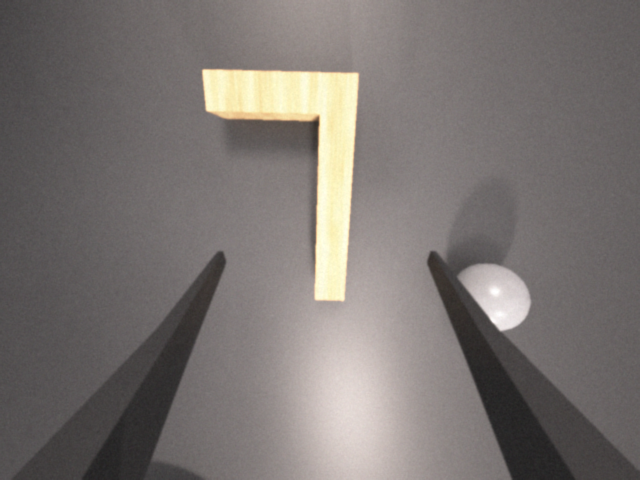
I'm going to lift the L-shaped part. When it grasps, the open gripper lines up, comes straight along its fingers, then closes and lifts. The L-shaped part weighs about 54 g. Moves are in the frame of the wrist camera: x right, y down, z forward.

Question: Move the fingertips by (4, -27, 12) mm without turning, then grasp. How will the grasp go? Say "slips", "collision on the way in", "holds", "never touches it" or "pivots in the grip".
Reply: never touches it

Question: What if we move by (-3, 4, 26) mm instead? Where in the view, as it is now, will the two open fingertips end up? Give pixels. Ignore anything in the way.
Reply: (235, 260) and (404, 260)

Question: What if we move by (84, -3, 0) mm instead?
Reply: (391, 250) and (598, 250)
